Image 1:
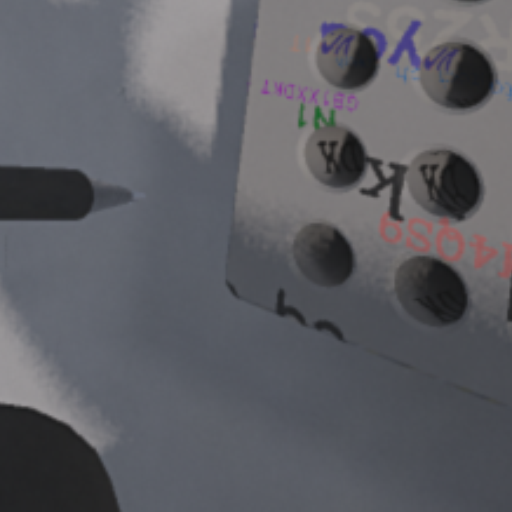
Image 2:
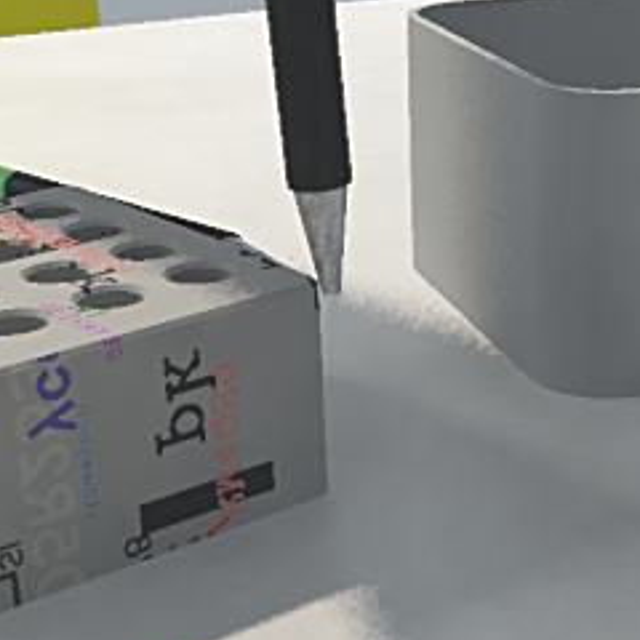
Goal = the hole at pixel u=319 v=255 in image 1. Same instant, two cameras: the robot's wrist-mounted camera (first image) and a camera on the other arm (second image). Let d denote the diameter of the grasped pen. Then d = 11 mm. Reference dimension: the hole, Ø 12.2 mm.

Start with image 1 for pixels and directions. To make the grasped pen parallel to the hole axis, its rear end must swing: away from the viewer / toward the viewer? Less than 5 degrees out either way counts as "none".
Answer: none

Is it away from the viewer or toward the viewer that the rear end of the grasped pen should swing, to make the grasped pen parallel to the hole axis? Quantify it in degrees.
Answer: Away, 2 degrees

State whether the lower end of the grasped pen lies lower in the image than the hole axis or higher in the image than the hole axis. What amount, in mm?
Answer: Higher, 16 mm

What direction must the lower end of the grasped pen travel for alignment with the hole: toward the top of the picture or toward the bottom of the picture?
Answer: Down

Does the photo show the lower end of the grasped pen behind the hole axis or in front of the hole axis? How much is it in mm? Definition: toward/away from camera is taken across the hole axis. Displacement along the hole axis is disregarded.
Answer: Behind, 39 mm

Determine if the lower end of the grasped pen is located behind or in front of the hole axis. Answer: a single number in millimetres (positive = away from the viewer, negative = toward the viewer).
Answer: 39

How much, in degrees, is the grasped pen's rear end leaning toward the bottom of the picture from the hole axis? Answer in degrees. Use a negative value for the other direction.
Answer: -3

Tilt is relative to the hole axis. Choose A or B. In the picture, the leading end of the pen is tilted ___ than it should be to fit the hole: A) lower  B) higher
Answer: A
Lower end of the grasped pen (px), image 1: (143, 196)
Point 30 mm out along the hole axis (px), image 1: (235, 269)
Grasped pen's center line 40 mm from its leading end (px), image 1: (29, 193)
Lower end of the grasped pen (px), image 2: (335, 326)
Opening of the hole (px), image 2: (200, 272)
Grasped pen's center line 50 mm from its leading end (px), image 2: (303, 32)
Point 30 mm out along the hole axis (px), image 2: (187, 113)
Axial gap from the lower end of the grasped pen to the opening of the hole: 0 mm
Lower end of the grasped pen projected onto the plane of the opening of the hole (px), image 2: (335, 327)
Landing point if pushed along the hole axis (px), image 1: (144, 196)

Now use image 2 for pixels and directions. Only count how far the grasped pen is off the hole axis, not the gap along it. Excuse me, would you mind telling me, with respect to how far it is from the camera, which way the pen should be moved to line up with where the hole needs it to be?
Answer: Farther from the camera

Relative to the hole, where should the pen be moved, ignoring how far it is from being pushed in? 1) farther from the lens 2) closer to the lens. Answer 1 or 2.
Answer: 1
